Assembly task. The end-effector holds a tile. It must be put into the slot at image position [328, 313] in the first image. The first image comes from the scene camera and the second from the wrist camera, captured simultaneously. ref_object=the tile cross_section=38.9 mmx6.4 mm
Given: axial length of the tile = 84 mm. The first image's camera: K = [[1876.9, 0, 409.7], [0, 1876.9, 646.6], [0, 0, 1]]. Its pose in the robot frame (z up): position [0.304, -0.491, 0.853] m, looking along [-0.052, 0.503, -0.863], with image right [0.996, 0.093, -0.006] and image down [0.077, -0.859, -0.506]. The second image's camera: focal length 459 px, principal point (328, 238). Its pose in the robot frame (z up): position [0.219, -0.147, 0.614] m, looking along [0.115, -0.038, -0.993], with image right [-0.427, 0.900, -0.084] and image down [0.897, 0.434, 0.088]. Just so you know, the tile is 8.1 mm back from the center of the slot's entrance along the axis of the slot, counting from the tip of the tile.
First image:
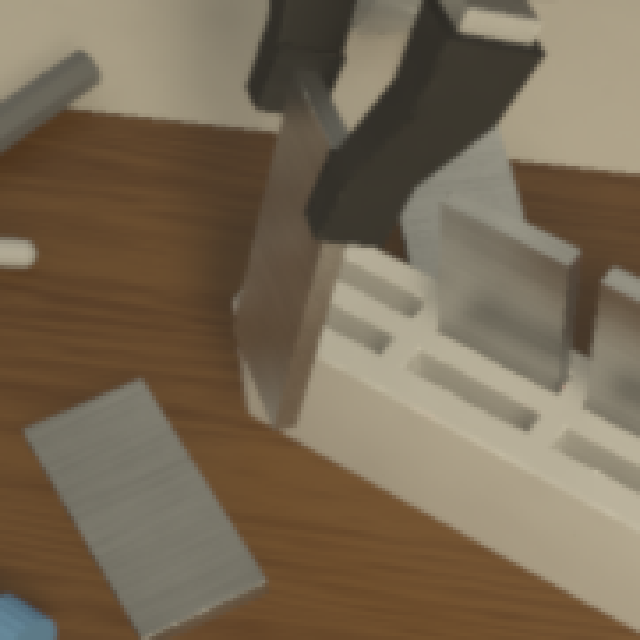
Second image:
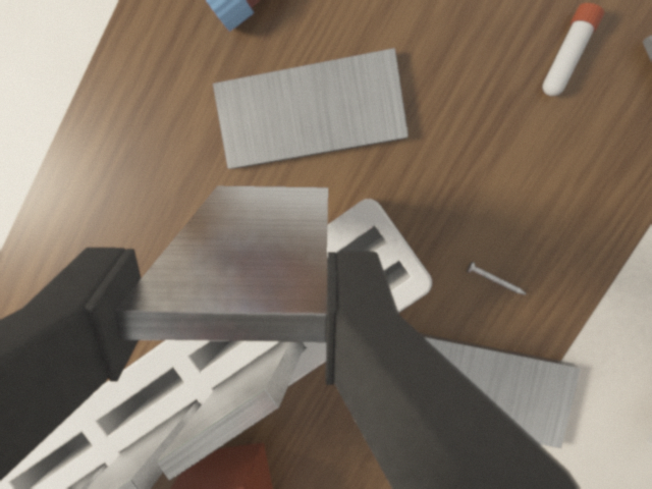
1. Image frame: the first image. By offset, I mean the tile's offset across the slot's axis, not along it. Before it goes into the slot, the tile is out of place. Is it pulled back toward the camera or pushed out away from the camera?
Pulled back
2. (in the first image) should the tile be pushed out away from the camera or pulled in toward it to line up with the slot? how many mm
pushed out away from the camera, 27.8 mm
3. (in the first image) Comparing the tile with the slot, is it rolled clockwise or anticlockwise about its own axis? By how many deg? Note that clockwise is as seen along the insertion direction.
37 degrees clockwise
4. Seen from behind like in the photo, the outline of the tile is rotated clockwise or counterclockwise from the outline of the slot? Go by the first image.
clockwise
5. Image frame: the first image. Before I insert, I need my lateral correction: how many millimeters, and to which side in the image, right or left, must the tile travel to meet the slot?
19.6 mm, right
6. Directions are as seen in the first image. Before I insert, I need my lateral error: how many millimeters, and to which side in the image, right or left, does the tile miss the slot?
19.6 mm, left
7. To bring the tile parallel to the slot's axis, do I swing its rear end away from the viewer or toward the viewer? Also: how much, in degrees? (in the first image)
9 degrees toward
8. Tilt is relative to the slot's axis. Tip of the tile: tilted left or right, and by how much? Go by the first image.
Left by 16°
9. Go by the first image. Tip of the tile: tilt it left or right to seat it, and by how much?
Right by 16°
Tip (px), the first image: (263, 378)
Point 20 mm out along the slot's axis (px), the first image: (325, 265)
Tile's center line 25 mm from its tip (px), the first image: (281, 307)
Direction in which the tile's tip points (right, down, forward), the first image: [-0.25, 0.63, 0.73]
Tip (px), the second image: (272, 195)
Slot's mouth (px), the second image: (336, 265)
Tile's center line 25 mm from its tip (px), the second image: (263, 219)
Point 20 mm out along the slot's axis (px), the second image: (332, 273)
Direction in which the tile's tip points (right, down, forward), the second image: [0.00, -0.38, 0.92]
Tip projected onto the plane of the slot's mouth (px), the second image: (277, 195)
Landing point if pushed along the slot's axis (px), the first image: (265, 397)
